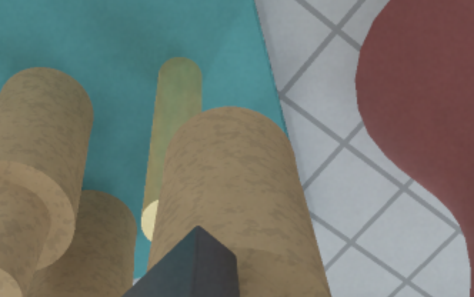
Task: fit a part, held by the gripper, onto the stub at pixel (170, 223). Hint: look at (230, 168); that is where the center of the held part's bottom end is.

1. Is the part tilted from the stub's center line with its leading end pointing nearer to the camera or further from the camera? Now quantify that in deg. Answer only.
further, 3 deg
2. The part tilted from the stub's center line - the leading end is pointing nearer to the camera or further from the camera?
further
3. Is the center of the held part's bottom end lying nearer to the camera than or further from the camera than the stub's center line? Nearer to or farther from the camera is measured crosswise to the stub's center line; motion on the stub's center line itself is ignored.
nearer
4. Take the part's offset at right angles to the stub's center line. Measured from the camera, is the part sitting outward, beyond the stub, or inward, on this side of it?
Inward
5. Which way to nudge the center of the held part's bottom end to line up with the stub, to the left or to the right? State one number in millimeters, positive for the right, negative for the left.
-8.6
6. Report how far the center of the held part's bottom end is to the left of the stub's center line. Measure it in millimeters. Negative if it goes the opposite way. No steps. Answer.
-8.6
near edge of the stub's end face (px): (170, 197)
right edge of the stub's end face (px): (199, 224)
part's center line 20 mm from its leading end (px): (233, 233)
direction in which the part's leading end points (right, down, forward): [-0.06, -0.52, 0.85]
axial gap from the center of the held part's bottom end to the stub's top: 1.7 mm
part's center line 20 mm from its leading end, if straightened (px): (232, 240)
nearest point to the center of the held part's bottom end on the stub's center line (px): (169, 229)
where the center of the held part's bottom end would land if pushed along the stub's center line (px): (229, 163)
